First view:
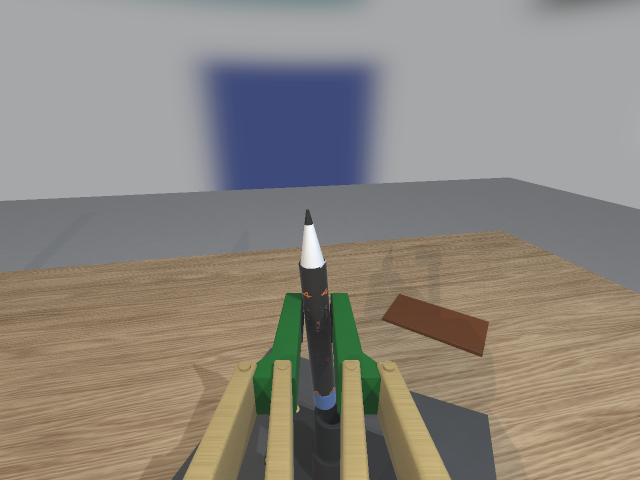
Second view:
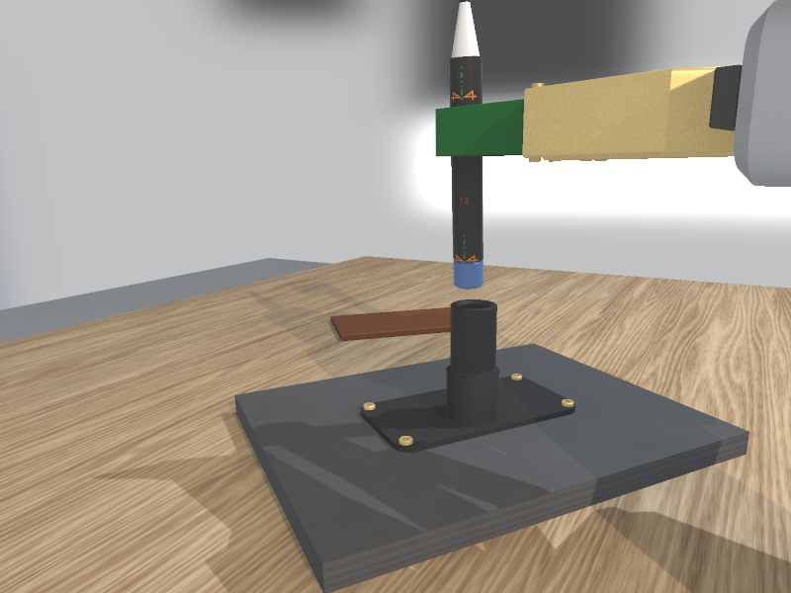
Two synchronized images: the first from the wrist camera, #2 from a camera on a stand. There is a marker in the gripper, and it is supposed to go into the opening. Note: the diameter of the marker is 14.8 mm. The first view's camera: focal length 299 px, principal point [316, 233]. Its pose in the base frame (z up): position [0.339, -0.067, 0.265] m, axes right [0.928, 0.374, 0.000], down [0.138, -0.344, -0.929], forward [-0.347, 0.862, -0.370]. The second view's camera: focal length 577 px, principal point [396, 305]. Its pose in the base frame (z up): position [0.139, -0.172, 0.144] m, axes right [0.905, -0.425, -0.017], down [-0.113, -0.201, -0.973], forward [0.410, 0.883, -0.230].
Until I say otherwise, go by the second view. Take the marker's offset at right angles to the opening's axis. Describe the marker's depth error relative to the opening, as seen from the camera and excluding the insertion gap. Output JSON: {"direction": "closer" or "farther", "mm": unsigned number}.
{"direction": "closer", "mm": 3.6}
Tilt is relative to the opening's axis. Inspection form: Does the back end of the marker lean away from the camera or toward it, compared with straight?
The back end leans 4° toward the camera.
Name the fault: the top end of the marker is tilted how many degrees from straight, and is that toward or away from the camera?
4 degrees toward the camera
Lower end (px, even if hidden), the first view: [325, 400]
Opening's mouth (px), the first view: [331, 411]
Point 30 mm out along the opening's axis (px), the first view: [332, 378]
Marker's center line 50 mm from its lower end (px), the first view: [319, 342]
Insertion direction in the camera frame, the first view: [0.00, 0.93, 0.37]
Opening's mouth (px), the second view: [473, 304]
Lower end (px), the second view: [468, 285]
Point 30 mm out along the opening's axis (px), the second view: [474, 245]
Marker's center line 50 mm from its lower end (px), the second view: [467, 183]
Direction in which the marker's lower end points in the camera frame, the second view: [0.05, 0.95, 0.30]
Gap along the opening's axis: 10.4 mm
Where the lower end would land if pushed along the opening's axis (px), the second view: [468, 305]
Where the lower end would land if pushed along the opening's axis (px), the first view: [324, 411]
